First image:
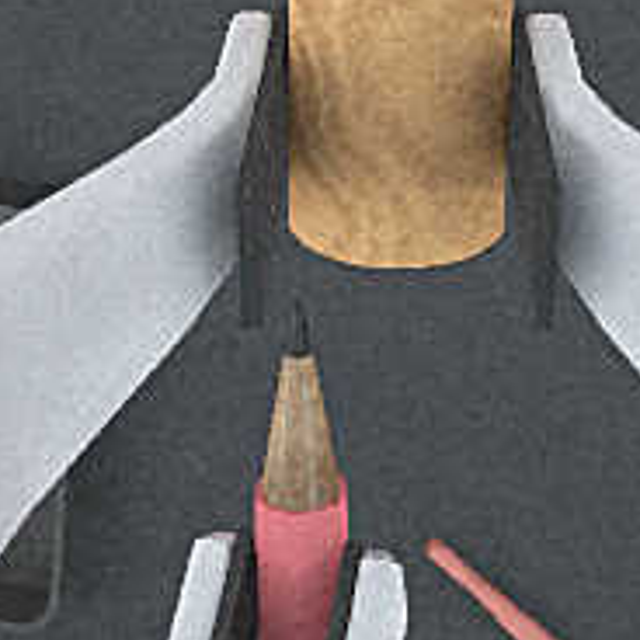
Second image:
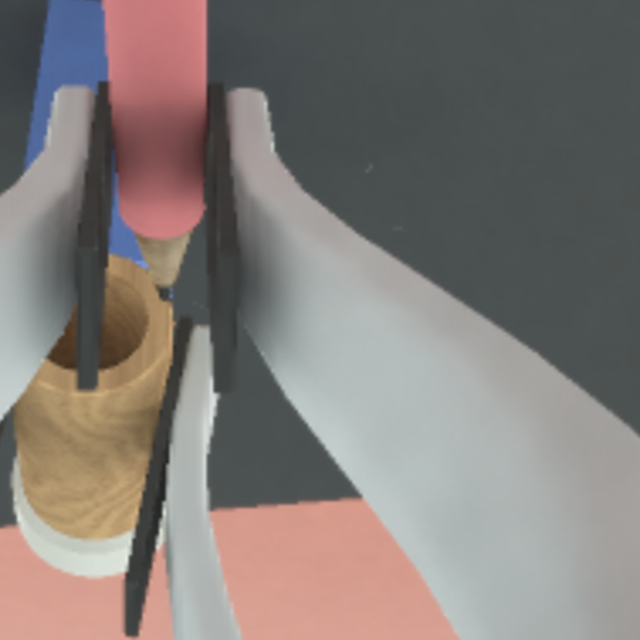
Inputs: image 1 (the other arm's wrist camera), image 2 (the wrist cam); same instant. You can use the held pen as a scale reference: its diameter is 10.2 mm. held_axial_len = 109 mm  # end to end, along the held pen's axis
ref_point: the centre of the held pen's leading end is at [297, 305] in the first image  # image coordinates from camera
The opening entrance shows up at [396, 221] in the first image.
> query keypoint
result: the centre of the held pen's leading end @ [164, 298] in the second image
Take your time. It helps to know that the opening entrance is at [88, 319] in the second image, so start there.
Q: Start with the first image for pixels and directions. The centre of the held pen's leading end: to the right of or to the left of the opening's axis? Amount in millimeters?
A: 10.5 mm left
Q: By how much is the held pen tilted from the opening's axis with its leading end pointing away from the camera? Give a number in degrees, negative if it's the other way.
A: 3
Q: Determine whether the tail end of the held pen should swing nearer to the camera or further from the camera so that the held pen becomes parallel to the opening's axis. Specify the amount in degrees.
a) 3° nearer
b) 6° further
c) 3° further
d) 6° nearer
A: c
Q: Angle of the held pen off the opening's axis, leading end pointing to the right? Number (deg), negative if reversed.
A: -1
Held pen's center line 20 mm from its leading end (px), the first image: [300, 473]
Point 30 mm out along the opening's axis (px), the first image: [391, 468]
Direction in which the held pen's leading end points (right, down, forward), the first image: [0.00, -0.98, -0.22]
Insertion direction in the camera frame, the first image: [0.02, -0.96, -0.27]
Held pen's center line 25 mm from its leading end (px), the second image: [161, 187]
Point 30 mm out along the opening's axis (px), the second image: [81, 182]
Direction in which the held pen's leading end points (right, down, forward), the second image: [0.02, 0.62, 0.79]
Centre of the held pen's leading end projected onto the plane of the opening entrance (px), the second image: [163, 338]
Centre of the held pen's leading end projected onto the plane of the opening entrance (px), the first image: [297, 224]
